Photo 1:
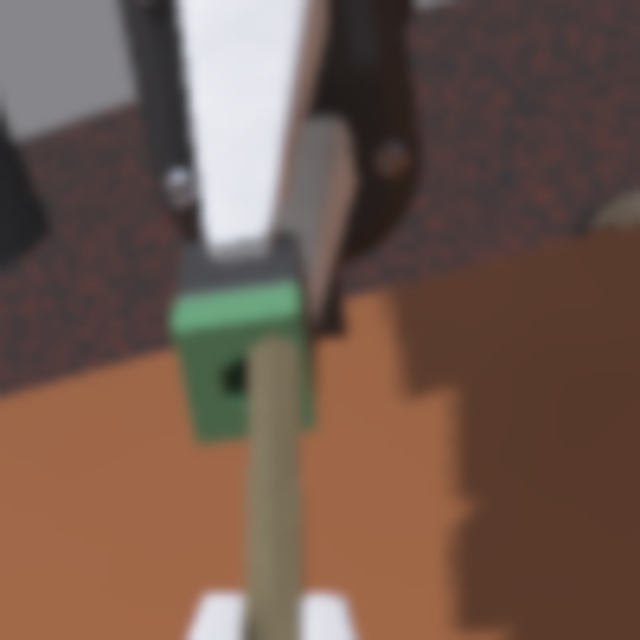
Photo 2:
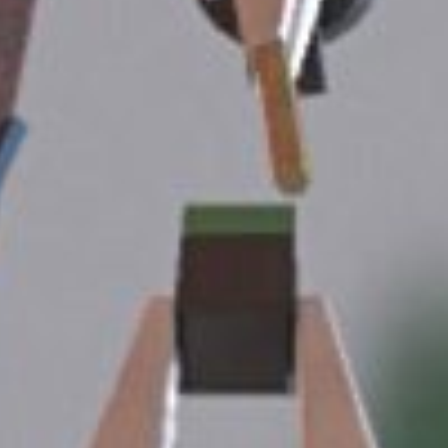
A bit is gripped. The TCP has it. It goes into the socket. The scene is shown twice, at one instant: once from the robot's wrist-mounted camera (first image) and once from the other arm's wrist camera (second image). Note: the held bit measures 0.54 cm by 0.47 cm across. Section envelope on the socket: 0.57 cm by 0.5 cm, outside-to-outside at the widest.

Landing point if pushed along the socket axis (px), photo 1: [277, 315]
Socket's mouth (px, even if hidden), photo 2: [239, 249]
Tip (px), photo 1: [276, 356]
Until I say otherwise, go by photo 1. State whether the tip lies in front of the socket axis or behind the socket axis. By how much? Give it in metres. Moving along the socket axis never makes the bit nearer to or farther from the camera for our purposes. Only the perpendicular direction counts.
0.0080 m in front
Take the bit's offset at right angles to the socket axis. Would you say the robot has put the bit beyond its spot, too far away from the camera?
No
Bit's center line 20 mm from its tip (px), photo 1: [275, 464]
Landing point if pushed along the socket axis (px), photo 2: [295, 217]
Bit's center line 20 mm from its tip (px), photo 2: [283, 117]
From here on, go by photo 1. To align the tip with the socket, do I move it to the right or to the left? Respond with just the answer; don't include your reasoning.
Left
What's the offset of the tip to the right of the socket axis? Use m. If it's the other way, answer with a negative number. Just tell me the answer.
0.0031
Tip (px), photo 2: [294, 181]
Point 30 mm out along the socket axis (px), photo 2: [242, 146]
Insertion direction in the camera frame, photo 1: [0.00, -0.54, 0.84]
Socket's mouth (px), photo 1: [244, 381]
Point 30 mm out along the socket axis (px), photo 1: [235, 528]
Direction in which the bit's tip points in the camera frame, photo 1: [-0.01, -0.59, 0.81]
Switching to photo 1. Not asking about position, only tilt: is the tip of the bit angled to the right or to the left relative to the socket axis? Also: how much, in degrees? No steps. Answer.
1° left
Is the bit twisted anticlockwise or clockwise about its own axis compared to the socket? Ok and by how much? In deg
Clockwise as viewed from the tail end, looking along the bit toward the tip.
Can't tell exactly from this view: somewhere between 12° clockwise and 18° anticlockwise. A closer look or another angle would help.
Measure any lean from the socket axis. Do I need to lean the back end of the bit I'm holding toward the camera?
Yes.
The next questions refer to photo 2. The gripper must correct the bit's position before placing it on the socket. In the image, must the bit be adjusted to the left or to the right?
To the left
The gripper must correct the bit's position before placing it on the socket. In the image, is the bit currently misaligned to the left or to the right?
To the right
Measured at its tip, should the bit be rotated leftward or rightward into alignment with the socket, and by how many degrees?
Leftward, 3°
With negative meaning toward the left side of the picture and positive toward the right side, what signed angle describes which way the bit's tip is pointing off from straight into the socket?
+3°
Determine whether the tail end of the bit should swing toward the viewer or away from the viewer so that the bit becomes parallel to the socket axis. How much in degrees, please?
0°
